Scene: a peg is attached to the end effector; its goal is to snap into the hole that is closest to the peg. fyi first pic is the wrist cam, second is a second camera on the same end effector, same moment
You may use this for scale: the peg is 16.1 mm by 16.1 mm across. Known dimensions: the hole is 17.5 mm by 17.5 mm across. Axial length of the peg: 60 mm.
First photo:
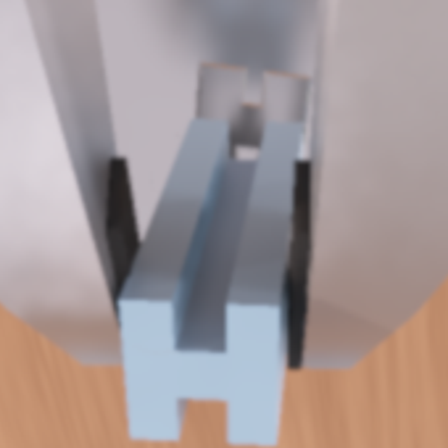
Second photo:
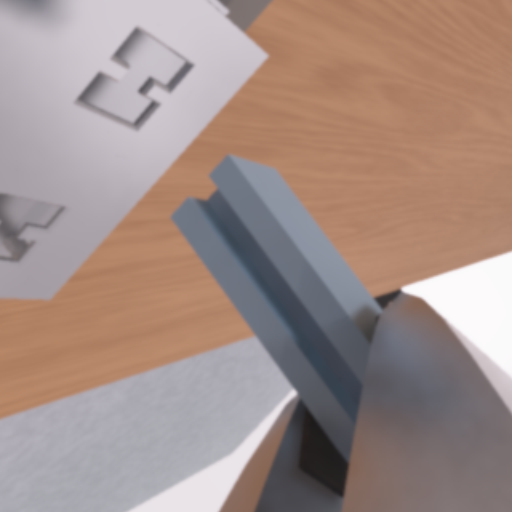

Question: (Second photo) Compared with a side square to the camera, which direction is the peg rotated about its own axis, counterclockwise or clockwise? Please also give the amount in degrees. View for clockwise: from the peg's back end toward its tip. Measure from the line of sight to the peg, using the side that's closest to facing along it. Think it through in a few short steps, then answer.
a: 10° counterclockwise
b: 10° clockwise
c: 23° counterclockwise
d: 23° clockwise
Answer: Across its tip, its midline runs from (197, 220) to (253, 161)
Square to the camera, that would run from (189, 216) to (259, 166)
So it's rolled about 23° counterclockwise
Final answer: c
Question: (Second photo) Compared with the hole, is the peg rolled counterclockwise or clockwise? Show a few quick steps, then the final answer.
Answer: Across its tip, its midline runs from (197, 220) to (253, 161)
Matched to the hole, that would run from (194, 219) to (255, 162)
So it's rolled about 6° counterclockwise
Final answer: counterclockwise
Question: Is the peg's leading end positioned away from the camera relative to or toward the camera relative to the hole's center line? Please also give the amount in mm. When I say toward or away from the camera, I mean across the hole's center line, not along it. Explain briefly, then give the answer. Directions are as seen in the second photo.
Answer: The second photo: tip at (224, 191), hole at (137, 83)
The first photo: tip at (247, 178), hole at (250, 128)
Let g be the gap along the axis, d the offset away from the second photo's camera, and s the offset to the right in the second photo
s ≈ -0.7 mm
In the second photo it looks 22.5 mm out along the axis: 0.8 g + 0.6 d = 22.5
In the first photo it looks 6.7 mm out along the axis: 0.29 g + 0.91 d + 0.3 s = 6.7
Solving: g = 29.5 mm, d = -1.8 mm
Final answer: toward, 1.8 mm
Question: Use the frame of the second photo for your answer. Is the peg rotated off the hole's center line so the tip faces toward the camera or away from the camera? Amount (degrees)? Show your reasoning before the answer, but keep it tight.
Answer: Tip at (224, 191)
30 mm back along its center line: (318, 319)
If it were straight, that would be at (326, 312)
The difference has a component of 0.5 px away from the camera
At about 1.32 px/mm, that's 0.5 / 1.32 = 0.4 mm
Its back end leans asin(0.4 / 30) = 1° that way, so its tip points toward the camera
Final answer: toward, 1°
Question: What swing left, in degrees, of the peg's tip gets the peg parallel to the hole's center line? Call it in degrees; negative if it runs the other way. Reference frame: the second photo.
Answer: 4
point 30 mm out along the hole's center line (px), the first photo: (246, 193)
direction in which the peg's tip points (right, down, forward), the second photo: [-0.60, -0.79, 0.12]
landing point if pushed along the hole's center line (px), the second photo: (130, 79)
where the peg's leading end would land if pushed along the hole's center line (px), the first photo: (250, 115)
